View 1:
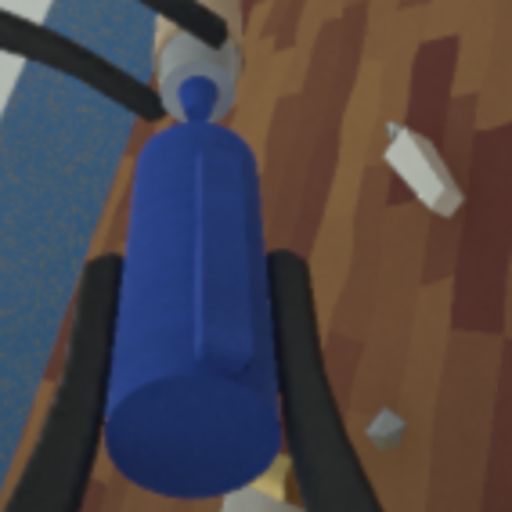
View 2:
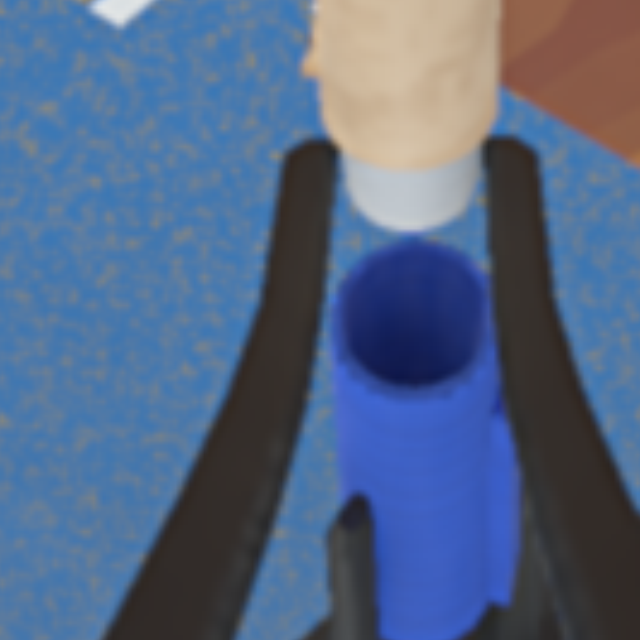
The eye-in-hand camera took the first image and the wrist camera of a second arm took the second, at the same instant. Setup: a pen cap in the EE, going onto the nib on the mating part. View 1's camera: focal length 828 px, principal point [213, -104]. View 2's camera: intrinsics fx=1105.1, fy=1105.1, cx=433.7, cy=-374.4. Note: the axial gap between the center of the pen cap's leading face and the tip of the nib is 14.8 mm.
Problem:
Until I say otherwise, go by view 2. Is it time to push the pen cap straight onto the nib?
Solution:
Yes. It's lined up and straight, so slide it straight on.
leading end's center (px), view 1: [197, 171]
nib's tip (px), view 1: [197, 114]
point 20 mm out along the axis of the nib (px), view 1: [196, 193]
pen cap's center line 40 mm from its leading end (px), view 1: [193, 407]
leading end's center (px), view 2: [415, 314]
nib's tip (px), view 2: [413, 217]
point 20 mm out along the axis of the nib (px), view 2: [416, 346]
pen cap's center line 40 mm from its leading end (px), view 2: [420, 536]
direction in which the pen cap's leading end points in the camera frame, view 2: [-0.01, -0.93, -0.38]
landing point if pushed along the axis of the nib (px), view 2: [412, 216]
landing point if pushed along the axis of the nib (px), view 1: [198, 115]
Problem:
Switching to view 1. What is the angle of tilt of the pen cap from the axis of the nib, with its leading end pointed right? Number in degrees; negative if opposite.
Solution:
0
